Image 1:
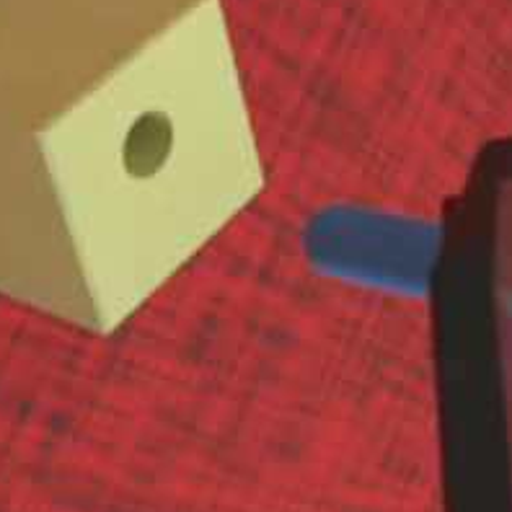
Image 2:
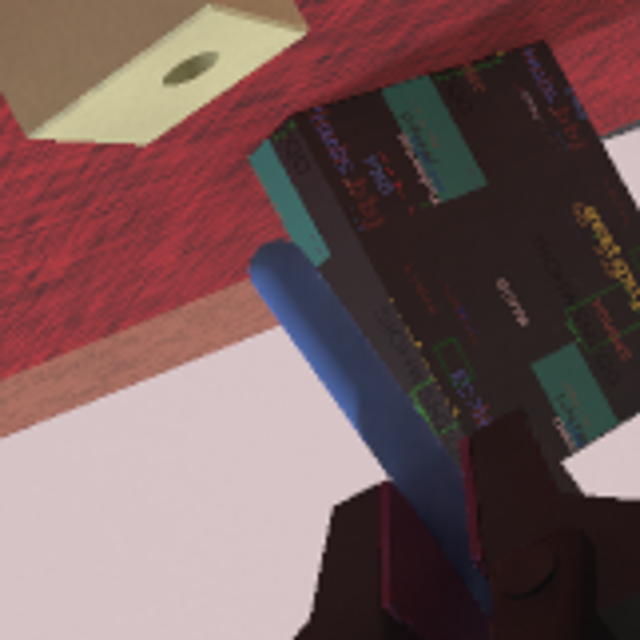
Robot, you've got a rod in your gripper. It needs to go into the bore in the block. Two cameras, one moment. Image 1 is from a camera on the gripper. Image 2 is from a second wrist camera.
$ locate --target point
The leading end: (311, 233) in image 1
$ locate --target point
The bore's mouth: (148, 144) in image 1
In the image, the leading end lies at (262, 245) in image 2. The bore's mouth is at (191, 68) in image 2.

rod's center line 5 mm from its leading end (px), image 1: (363, 245)
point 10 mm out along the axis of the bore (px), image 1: (245, 178)
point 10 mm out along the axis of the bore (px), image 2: (242, 164)
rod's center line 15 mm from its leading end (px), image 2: (358, 381)
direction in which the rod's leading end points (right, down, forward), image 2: [-0.58, -0.81, 0.06]
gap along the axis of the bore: 17.7 mm
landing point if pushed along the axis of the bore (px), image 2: (170, 75)
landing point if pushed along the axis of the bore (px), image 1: (136, 170)
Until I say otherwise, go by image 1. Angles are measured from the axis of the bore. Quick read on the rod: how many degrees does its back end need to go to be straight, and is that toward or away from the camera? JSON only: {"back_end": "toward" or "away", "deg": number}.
{"back_end": "away", "deg": 5}
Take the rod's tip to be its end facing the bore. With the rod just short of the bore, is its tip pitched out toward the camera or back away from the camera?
Back away from the camera
